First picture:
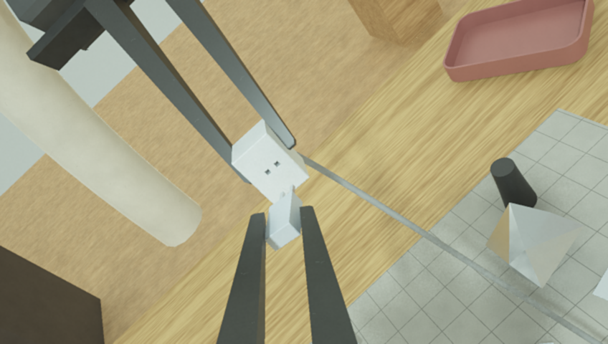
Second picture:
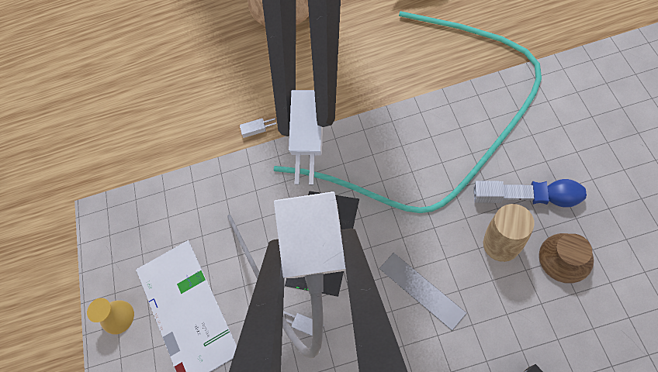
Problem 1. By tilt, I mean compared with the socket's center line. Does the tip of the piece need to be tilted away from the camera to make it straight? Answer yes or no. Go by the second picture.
no
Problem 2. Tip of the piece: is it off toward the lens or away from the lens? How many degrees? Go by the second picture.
Away from the lens, 3°
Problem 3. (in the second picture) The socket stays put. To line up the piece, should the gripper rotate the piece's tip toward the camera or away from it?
Rotate the tip 3° toward the camera.
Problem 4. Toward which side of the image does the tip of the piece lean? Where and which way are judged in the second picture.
Left
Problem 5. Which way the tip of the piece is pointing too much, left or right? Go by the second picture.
It points too much to the left.
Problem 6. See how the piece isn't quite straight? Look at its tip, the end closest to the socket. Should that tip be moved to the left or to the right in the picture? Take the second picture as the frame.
Right
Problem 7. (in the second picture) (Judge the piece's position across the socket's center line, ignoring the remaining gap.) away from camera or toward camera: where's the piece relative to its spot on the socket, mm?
away from camera, 8 mm
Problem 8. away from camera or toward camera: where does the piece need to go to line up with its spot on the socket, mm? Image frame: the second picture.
toward camera, 8 mm
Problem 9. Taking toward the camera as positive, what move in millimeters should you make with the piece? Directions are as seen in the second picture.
8 mm
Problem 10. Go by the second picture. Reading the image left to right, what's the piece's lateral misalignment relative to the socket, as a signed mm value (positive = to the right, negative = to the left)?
+1 mm
